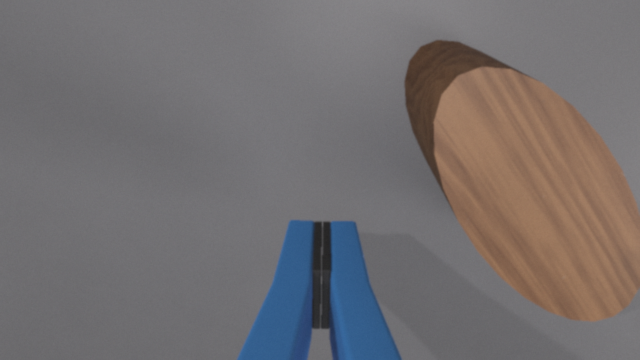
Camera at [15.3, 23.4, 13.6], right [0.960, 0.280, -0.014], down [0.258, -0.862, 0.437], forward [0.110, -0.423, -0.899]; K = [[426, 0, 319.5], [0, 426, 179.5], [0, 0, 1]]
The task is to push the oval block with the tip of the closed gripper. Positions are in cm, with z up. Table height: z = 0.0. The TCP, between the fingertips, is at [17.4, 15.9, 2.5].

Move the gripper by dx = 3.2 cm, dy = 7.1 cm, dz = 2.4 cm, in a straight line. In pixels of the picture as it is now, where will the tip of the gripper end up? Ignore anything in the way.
[571, 76]

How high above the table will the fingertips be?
4.9 cm

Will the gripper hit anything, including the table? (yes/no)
yes
